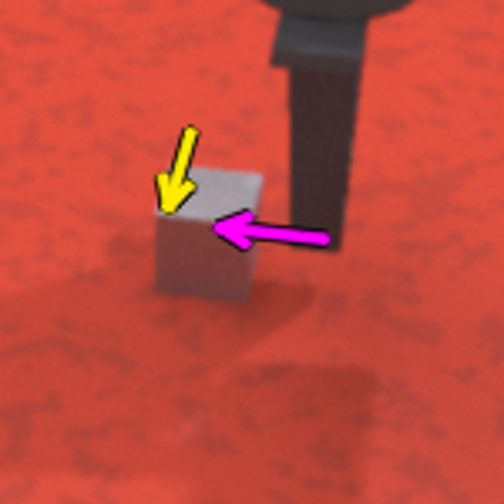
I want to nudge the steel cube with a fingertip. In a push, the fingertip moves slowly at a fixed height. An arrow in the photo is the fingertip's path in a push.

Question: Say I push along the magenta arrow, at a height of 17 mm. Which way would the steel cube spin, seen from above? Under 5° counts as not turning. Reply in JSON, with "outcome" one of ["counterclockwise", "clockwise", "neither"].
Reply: {"outcome": "neither"}
